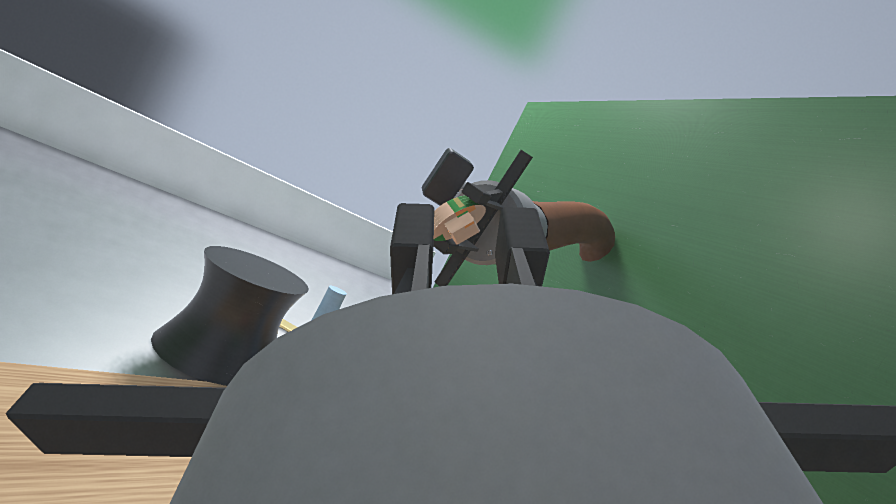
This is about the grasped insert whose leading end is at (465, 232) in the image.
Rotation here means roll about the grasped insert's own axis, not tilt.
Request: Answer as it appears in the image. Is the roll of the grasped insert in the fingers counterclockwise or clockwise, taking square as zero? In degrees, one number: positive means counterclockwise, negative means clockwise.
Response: -30
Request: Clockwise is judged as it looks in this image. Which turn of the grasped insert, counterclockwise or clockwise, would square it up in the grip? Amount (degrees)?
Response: 30° counterclockwise
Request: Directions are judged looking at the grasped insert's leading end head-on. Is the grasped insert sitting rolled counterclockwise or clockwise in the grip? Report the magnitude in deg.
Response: 30° clockwise
